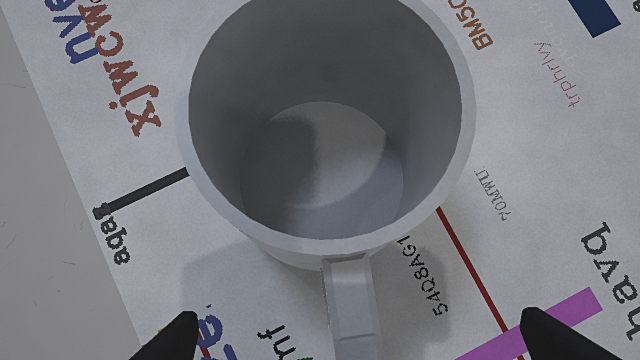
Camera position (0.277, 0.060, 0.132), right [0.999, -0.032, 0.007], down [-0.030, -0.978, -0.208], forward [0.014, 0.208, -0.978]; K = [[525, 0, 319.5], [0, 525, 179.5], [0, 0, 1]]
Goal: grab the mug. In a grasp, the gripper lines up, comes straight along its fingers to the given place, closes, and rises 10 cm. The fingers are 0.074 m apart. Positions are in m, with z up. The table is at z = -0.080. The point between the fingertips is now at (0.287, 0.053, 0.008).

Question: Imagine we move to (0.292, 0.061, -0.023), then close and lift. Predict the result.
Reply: It's held firmly, and lifts cleanly.

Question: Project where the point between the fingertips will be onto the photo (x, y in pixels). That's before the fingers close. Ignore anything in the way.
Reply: (366, 286)
